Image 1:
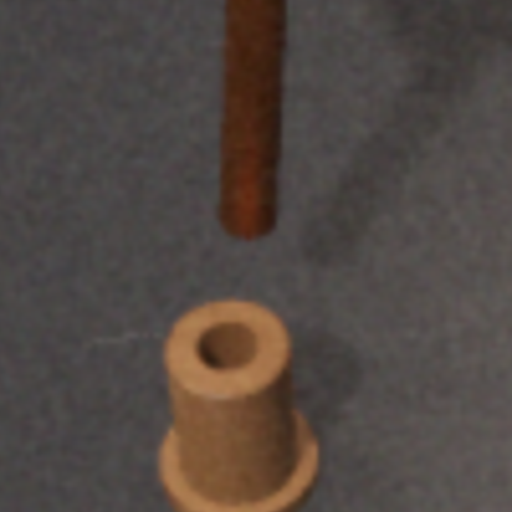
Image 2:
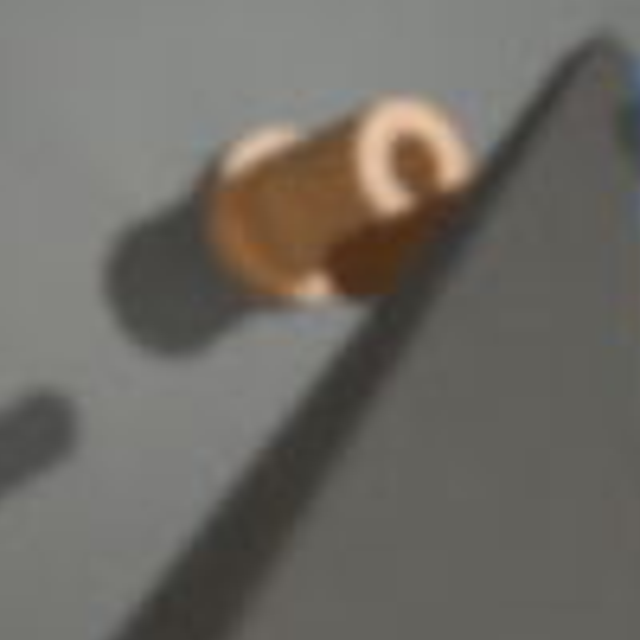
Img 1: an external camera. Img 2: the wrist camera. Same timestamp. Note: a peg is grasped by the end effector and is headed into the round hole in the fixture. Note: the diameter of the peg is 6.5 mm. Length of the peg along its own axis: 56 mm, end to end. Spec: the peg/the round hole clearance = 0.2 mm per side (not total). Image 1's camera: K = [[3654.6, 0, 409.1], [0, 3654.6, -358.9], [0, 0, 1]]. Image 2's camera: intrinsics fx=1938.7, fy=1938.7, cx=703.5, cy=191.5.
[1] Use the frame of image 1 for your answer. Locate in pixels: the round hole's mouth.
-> [227, 346]
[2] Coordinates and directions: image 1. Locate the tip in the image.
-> [248, 217]
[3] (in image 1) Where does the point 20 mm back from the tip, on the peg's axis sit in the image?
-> [253, 86]
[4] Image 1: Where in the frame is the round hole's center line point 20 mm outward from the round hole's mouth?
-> [214, 222]
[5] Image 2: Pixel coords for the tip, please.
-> [354, 270]
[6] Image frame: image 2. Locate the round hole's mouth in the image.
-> [414, 165]
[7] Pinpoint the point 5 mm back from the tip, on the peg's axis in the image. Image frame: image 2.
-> [385, 256]
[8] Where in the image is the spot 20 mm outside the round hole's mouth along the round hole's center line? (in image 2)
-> [561, 105]
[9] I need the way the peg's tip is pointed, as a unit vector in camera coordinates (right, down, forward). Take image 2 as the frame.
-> [-0.66, 0.27, 0.70]
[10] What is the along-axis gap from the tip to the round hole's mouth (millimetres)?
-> 2.8 mm
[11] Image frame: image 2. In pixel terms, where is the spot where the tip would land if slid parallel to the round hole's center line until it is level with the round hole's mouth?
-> [334, 277]
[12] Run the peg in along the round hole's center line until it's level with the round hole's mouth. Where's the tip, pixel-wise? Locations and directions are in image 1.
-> [249, 235]
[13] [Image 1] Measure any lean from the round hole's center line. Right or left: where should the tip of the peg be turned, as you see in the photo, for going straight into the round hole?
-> right
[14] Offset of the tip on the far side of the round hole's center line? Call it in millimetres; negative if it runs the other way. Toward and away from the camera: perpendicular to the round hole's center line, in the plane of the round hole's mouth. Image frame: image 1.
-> +15.3
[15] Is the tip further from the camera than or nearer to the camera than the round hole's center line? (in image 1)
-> Further
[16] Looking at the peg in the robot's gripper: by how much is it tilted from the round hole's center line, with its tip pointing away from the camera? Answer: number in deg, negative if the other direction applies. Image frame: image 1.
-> -2.4
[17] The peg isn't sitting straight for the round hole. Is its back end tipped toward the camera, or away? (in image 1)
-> Away
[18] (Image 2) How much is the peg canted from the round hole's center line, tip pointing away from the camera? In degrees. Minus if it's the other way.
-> +5.3
